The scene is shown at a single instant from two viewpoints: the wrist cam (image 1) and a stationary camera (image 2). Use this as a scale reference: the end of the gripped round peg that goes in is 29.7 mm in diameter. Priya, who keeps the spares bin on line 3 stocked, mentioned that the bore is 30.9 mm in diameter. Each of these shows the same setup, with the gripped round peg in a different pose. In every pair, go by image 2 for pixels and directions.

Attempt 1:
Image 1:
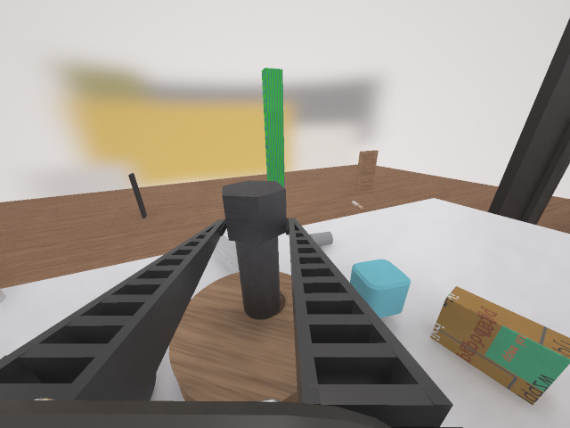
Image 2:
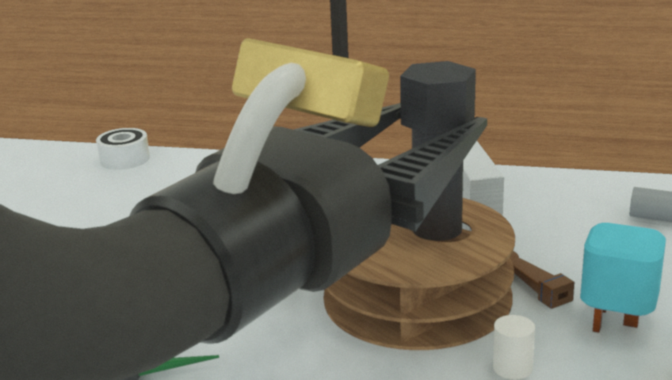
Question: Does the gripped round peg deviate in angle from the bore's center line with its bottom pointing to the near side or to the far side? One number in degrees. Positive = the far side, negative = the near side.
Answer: -1

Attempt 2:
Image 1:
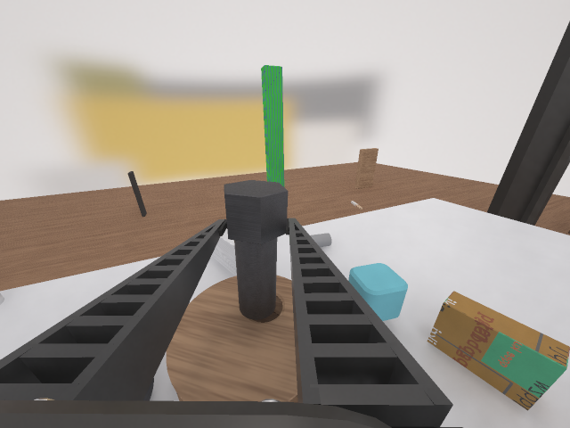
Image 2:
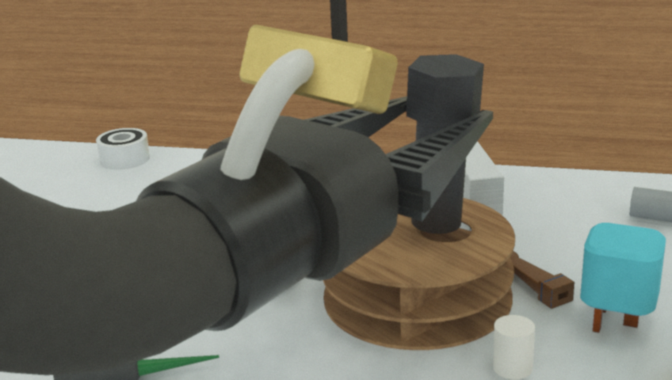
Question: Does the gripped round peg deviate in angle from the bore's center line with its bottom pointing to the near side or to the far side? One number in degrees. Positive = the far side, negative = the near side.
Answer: 0

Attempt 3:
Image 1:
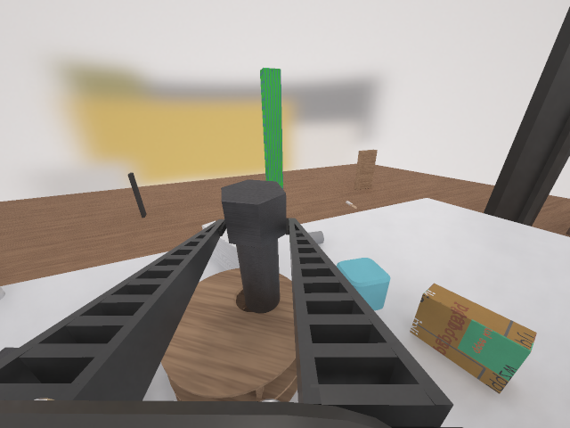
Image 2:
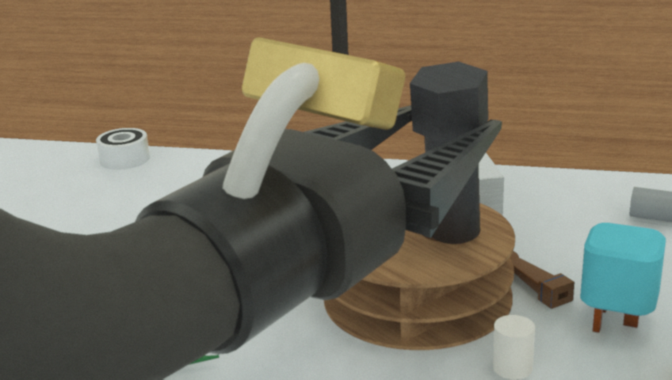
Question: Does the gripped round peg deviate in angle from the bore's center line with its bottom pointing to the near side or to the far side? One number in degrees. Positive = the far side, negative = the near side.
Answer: +5

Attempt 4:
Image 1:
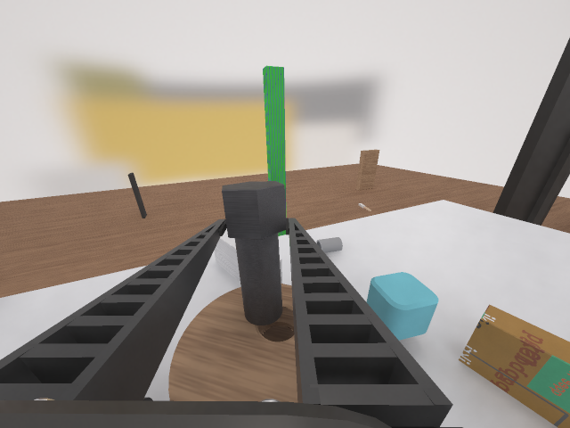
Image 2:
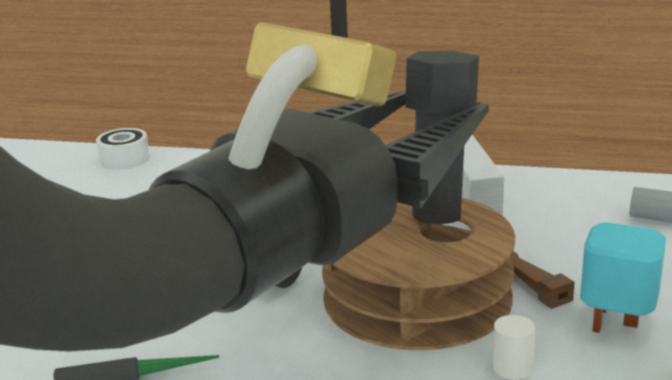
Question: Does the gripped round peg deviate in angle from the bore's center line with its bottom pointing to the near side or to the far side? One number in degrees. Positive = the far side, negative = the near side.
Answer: -7

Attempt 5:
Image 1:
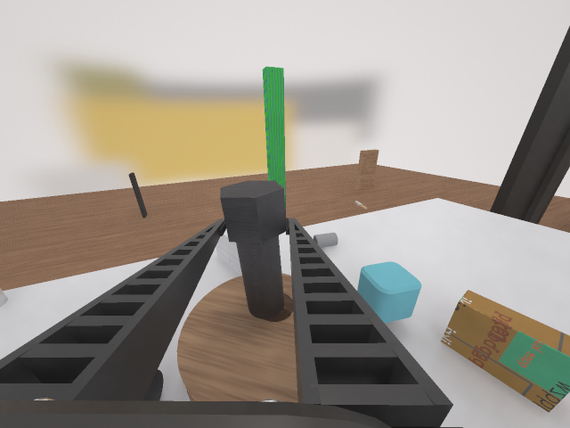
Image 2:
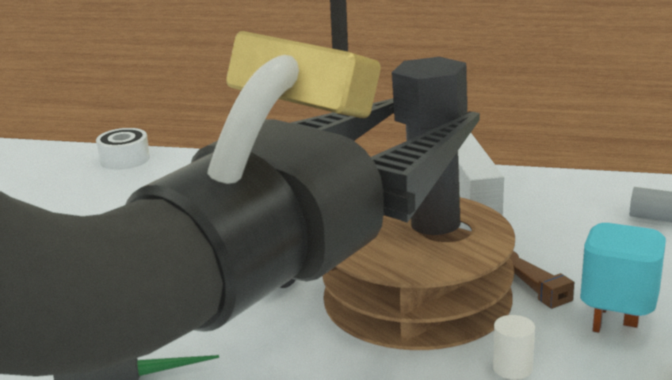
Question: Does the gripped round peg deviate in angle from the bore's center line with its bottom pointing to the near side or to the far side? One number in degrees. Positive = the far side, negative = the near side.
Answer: -1
